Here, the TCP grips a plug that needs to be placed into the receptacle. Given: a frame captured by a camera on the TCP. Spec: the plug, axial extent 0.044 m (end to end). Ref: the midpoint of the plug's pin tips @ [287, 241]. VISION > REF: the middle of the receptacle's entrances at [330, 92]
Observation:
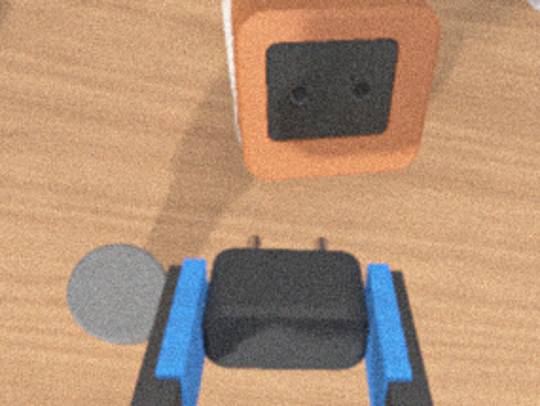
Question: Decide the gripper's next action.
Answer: Tilt the plug's tail end 6 deg to the right and 11 deg further from the camera, pivoting on its tip. Shift the plug 25.0 mm to the right and 17.0 mm nearer to the camera. Then push it straight in.
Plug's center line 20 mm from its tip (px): [287, 283]
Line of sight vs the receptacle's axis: 31 deg
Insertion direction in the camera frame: [-0.19, -0.74, 0.64]
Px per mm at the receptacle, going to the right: 3.3
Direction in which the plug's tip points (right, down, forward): [-0.04, -0.64, 0.77]
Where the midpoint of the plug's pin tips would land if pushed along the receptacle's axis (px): [269, 162]
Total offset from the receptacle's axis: 30.2 mm
